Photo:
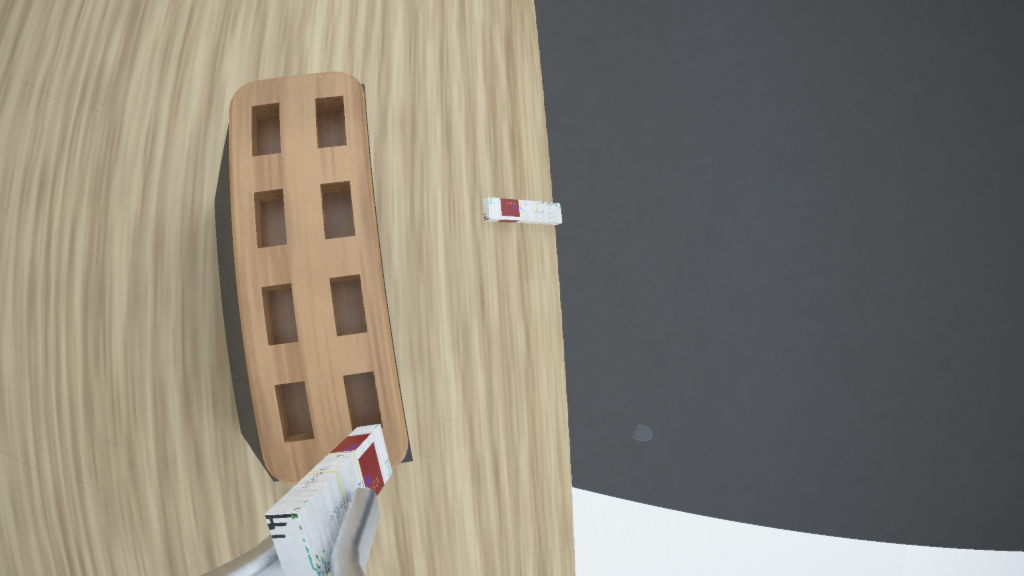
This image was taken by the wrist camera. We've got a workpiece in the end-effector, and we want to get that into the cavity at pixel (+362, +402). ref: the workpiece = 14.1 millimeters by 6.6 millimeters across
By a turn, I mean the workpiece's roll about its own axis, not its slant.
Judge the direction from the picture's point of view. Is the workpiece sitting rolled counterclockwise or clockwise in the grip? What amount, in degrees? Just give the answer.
11 degrees counterclockwise

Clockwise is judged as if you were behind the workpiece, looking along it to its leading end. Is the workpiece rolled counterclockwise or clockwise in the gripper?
counterclockwise

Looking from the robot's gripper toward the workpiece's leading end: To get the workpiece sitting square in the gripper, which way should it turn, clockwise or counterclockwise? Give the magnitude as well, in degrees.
11 degrees clockwise
